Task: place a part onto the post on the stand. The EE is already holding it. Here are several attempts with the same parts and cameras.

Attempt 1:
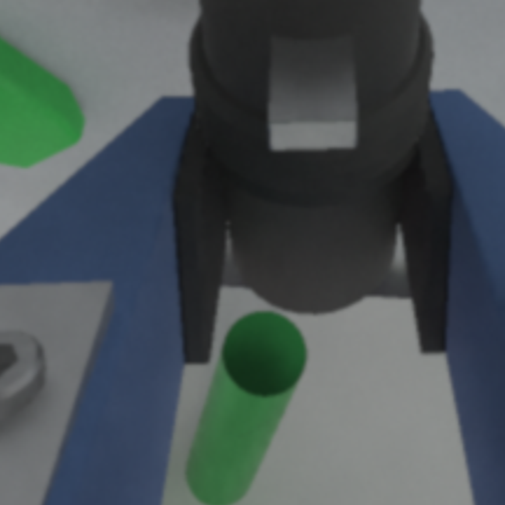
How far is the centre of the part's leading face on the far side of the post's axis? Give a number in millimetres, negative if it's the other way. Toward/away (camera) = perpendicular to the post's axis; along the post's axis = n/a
4.1

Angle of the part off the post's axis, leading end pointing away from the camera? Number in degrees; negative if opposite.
5
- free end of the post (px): [265, 352]
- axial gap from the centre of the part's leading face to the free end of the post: 20.7 mm

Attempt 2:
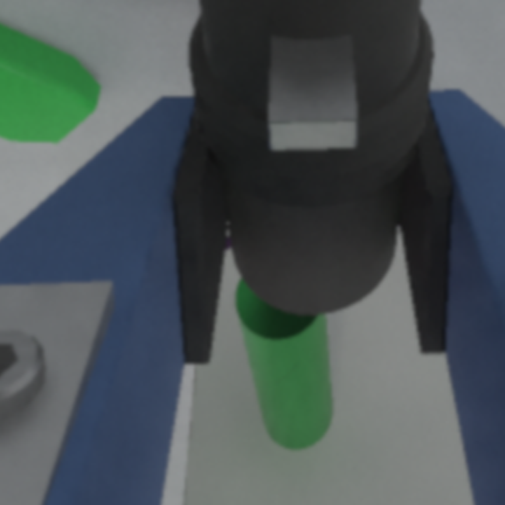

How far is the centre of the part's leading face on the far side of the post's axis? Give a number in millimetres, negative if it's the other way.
1.3

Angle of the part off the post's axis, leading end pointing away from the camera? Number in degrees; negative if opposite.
-2
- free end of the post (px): [279, 294]
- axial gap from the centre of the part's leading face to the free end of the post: 10.2 mm

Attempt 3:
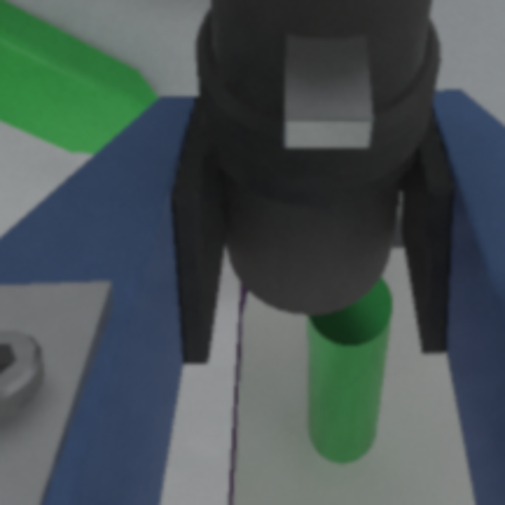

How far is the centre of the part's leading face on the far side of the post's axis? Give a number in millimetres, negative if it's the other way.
0.5

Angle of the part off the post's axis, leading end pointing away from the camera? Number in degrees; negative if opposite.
0
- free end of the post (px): [349, 303]
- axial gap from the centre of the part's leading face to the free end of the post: 14.4 mm

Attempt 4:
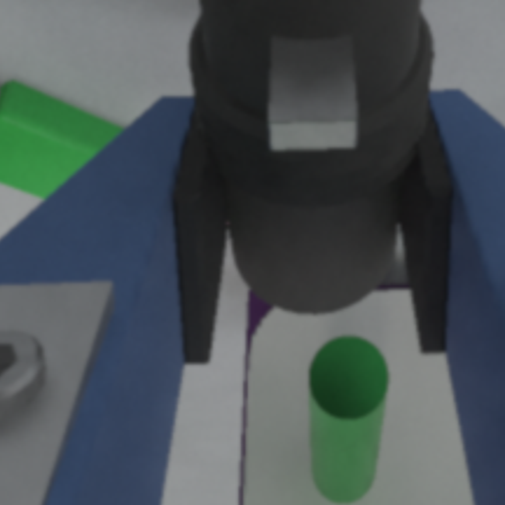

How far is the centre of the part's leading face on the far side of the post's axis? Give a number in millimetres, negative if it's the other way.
4.8

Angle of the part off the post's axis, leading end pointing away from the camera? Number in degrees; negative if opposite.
-2
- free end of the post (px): [348, 376]
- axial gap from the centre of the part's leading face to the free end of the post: 28.3 mm

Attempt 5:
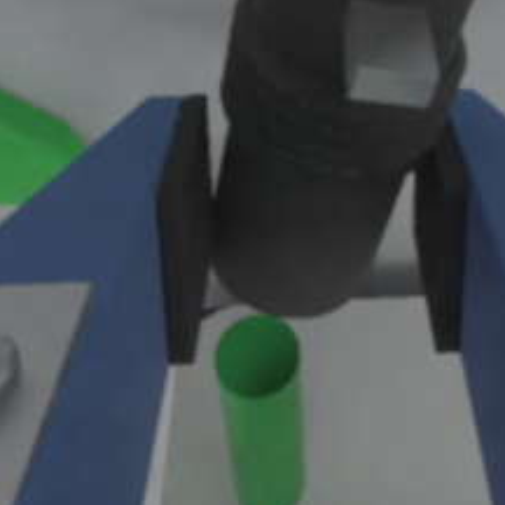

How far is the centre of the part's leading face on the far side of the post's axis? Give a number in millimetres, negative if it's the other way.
1.6

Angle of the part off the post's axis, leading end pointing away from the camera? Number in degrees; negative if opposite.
-1
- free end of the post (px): [257, 354]
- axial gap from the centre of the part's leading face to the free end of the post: 20.4 mm
